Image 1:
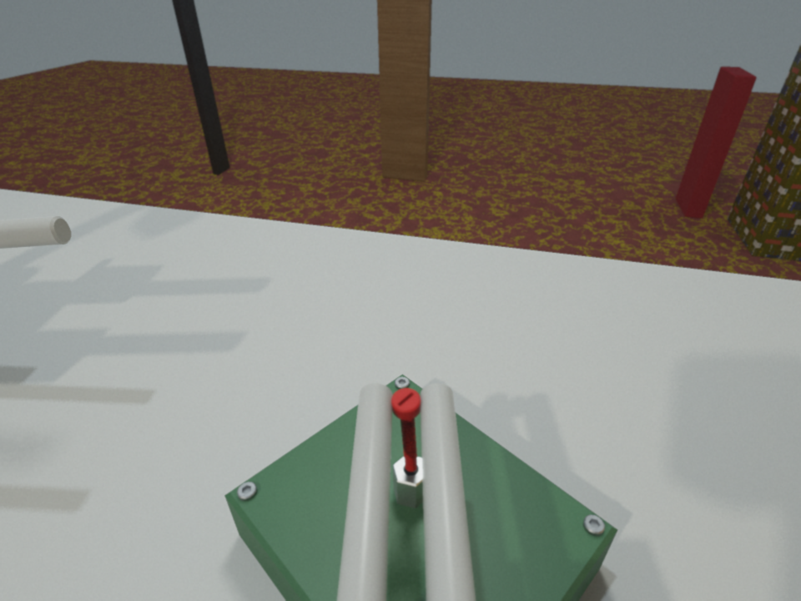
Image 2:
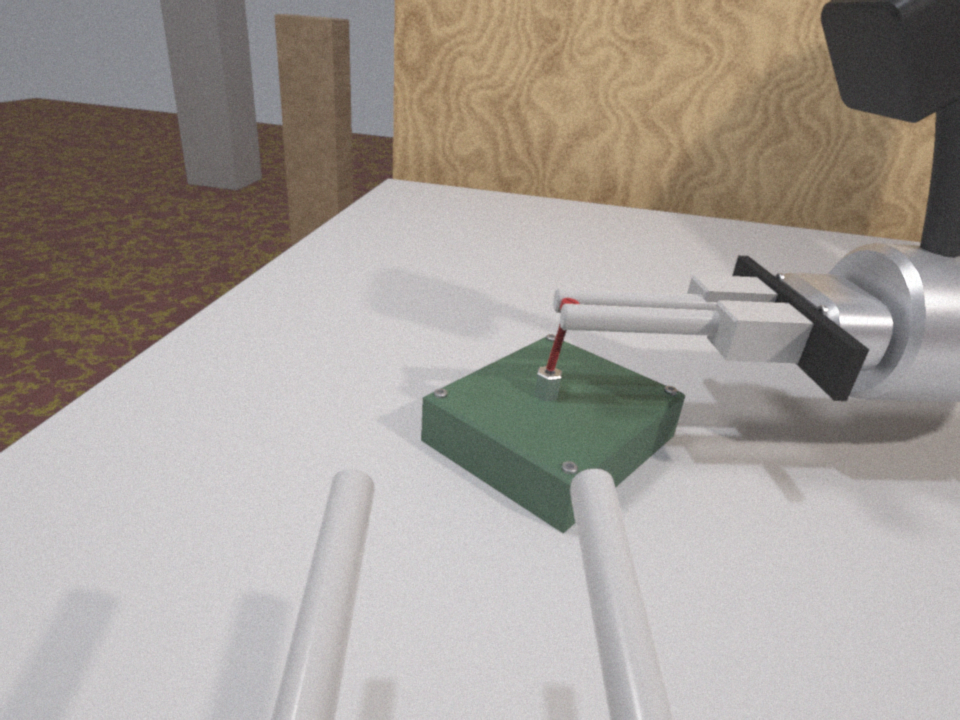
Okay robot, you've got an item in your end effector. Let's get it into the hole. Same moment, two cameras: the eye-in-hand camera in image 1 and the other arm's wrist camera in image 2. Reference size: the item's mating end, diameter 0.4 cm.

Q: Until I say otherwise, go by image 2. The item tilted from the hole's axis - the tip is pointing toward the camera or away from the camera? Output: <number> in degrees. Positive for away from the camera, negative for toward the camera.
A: 1.1
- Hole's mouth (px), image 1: (411, 469)
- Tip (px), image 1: (411, 465)
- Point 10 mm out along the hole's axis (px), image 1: (411, 447)
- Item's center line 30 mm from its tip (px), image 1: (406, 406)
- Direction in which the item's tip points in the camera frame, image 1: [0.05, 0.75, 0.66]
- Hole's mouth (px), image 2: (549, 371)
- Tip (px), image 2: (550, 368)
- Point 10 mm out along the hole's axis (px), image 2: (553, 351)
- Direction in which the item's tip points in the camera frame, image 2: [-0.19, 0.83, 0.52]
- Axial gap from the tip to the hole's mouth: 1.5 mm
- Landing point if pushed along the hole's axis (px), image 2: (549, 371)
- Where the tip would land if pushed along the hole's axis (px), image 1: (411, 468)
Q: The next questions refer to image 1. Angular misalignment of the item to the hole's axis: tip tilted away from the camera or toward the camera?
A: Away
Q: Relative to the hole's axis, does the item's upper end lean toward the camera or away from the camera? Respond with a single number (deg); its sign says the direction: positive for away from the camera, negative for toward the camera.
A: -6.7
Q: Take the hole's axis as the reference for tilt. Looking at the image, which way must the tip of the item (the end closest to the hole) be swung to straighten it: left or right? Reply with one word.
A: left
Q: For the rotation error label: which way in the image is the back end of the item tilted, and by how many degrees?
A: Left, 2.7°
